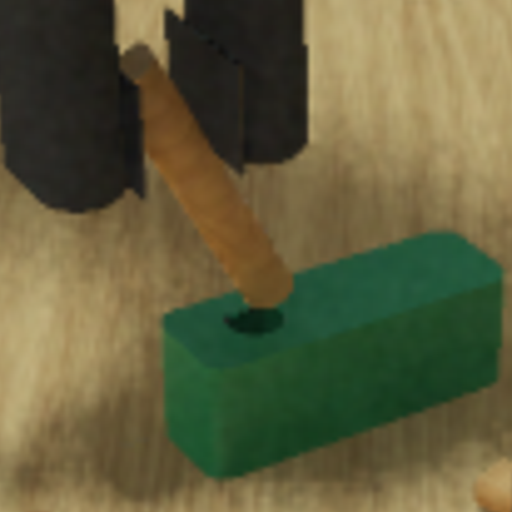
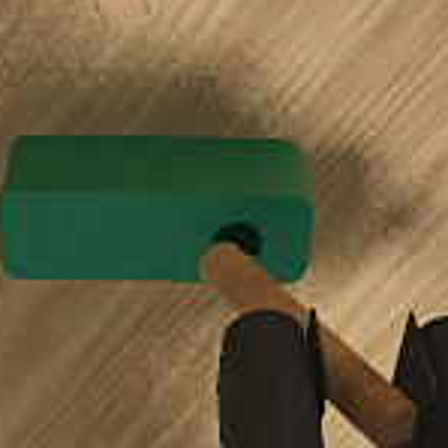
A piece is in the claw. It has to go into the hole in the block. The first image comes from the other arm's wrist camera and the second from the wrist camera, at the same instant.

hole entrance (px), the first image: [254, 318]
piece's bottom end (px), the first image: [269, 287]
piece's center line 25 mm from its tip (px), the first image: [207, 193]
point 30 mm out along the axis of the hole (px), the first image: [251, 159]
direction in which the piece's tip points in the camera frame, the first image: [0.27, 0.55, 0.79]
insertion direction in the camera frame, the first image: [-0.07, 0.82, 0.56]
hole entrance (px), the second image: [237, 244]
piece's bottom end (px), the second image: [219, 262]
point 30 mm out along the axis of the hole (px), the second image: [248, 345]
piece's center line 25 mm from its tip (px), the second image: [293, 331]
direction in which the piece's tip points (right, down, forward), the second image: [-0.45, -0.51, 0.73]
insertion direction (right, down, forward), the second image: [0.02, -0.63, 0.78]
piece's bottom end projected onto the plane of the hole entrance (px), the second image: [218, 249]
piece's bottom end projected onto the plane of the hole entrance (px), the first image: [269, 308]
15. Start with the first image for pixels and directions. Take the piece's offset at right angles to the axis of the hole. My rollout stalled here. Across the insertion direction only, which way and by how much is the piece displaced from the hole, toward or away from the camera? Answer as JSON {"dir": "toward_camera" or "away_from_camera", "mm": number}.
{"dir": "away_from_camera", "mm": 3.1}
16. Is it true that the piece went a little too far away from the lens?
Yes
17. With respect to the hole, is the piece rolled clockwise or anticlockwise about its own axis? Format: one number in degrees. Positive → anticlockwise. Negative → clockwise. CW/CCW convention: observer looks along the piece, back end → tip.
-1
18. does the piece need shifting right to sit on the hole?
no
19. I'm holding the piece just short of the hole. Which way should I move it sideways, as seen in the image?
Left.
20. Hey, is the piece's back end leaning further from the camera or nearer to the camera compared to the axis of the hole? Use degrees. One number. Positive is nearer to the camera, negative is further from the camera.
18
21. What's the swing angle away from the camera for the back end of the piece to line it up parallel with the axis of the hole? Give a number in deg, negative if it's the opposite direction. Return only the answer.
18
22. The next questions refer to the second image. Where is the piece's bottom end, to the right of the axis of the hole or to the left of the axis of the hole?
left
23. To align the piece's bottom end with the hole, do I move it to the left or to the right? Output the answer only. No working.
right
